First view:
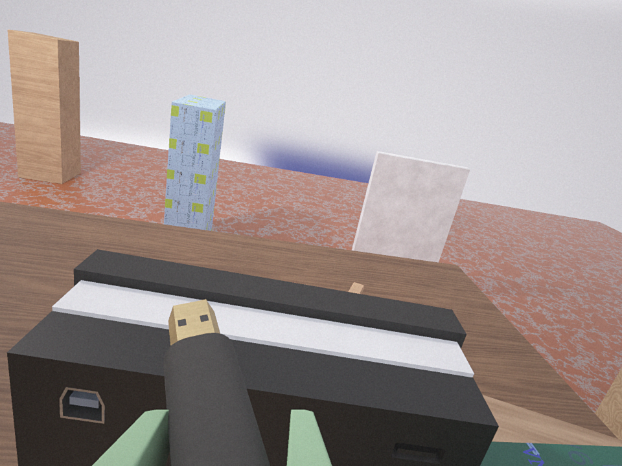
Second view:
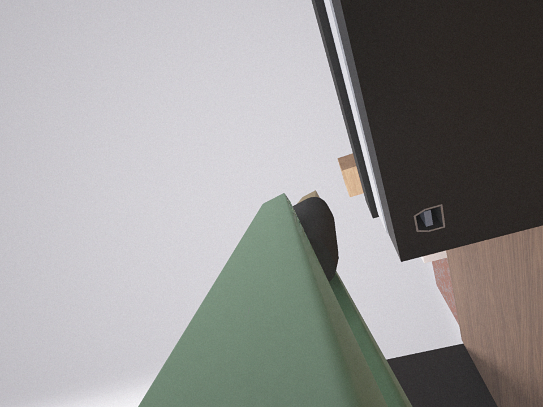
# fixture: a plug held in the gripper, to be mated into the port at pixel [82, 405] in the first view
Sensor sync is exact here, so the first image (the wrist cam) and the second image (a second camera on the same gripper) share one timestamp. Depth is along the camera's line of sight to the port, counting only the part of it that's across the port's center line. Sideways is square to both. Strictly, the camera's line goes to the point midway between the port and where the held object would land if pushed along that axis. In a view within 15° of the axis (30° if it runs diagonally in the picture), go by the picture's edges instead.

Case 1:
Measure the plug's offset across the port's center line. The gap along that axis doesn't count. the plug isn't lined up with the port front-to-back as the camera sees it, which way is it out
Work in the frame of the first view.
forward, toward the camera
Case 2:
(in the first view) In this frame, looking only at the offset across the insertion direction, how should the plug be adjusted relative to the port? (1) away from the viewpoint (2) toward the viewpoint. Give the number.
1
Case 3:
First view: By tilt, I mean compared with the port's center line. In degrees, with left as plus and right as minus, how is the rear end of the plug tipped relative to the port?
-19°
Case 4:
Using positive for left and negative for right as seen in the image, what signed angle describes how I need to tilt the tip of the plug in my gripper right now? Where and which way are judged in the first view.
-19°
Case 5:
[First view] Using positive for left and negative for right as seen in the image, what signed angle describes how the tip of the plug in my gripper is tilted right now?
19°
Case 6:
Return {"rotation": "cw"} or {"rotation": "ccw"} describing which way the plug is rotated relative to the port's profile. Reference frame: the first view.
{"rotation": "ccw"}
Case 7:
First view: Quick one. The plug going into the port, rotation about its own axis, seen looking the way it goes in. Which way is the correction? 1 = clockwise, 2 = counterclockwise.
1
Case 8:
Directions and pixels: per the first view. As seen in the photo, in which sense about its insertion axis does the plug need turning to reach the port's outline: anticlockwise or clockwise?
clockwise
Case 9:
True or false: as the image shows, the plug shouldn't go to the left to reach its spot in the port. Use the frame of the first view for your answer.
False
